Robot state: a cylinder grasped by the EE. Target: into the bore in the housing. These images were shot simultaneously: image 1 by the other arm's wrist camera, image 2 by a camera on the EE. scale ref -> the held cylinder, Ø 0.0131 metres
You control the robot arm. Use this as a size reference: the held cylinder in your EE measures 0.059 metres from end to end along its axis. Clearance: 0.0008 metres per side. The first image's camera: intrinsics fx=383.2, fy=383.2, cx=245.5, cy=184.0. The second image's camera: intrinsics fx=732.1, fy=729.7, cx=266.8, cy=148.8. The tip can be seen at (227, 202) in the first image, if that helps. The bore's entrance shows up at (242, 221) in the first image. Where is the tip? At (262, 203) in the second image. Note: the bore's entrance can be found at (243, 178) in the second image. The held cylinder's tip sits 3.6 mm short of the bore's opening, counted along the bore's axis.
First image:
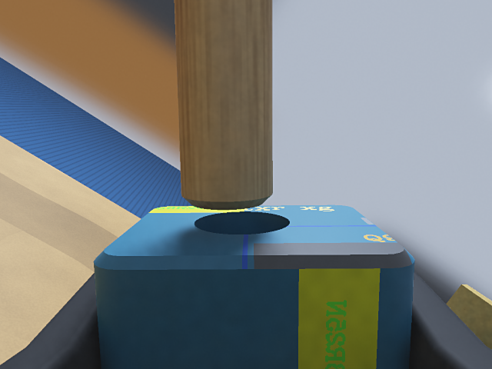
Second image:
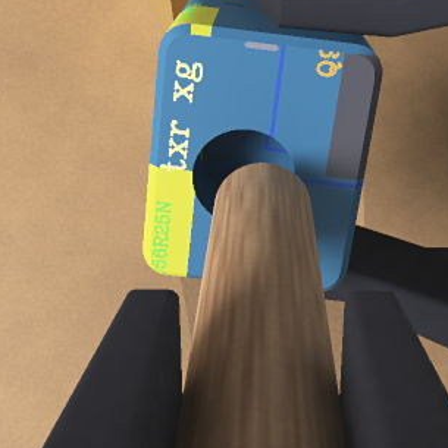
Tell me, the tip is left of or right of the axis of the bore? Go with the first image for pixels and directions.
left
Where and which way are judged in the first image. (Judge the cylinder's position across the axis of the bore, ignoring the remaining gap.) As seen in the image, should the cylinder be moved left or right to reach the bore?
Right
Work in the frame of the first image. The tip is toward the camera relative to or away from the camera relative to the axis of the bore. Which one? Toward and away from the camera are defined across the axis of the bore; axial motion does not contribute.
toward
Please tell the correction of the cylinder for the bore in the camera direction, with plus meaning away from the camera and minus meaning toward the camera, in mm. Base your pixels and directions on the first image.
+2.9 mm
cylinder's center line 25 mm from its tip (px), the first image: (224, 21)
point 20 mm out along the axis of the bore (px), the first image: (240, 88)
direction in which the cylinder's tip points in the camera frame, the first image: [0.01, 0.99, 0.14]
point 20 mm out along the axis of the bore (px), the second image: (239, 241)
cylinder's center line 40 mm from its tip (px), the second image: (261, 389)
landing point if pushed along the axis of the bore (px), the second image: (262, 193)
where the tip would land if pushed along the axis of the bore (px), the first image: (227, 226)
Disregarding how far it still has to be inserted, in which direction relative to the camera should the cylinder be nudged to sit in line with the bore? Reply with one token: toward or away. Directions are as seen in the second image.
toward
